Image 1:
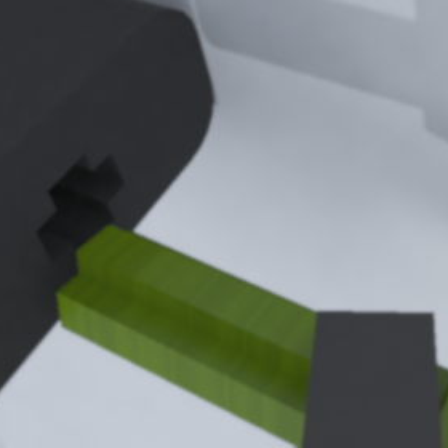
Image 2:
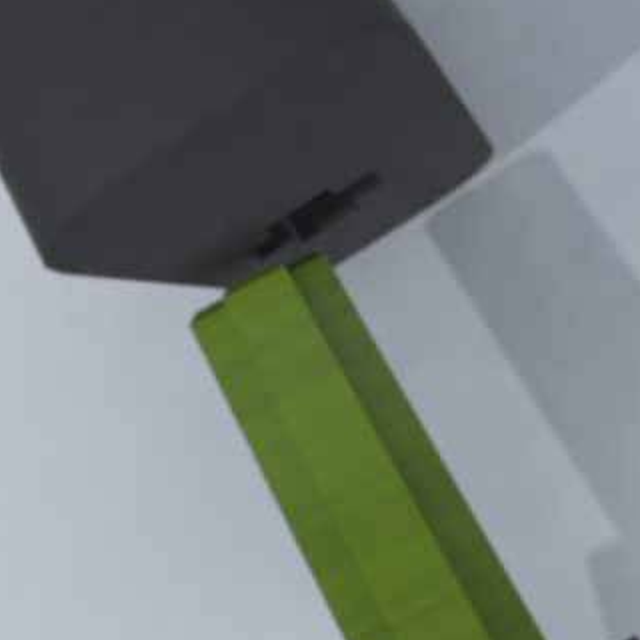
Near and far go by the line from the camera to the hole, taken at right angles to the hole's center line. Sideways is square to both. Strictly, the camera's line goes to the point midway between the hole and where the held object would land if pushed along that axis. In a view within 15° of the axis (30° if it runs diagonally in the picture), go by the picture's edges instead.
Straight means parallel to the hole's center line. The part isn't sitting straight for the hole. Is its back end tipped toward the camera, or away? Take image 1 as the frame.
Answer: Away

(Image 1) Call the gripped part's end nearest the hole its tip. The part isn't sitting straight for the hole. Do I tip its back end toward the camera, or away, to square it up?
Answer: Toward

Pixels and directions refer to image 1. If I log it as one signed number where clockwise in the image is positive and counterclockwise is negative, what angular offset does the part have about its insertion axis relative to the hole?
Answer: 15°

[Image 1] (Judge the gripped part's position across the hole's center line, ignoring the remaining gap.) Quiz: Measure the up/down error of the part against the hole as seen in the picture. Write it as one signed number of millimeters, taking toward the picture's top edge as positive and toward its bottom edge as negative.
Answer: -9.0 mm
